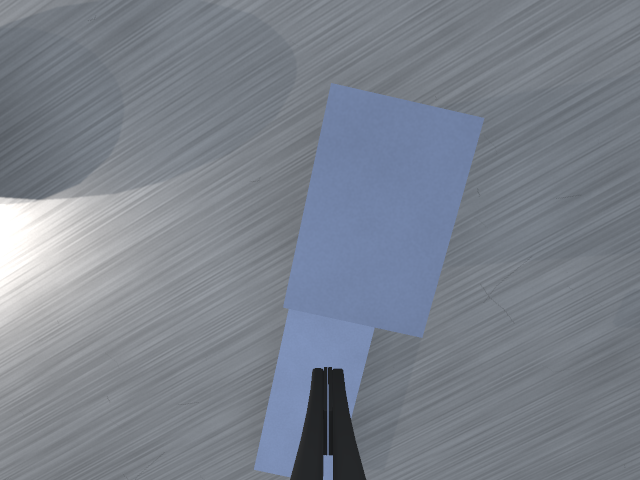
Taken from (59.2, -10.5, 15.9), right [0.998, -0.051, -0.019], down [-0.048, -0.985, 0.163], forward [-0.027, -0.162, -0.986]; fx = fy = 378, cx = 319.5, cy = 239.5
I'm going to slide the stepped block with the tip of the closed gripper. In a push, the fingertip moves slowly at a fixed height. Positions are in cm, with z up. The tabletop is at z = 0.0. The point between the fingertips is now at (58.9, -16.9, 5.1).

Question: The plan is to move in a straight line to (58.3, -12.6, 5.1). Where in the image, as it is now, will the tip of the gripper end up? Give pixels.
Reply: (300, 252)

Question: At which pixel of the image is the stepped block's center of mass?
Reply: (352, 251)

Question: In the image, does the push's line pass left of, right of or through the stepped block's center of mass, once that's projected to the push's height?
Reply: Left of it

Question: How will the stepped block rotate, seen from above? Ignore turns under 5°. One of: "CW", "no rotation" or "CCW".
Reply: CW
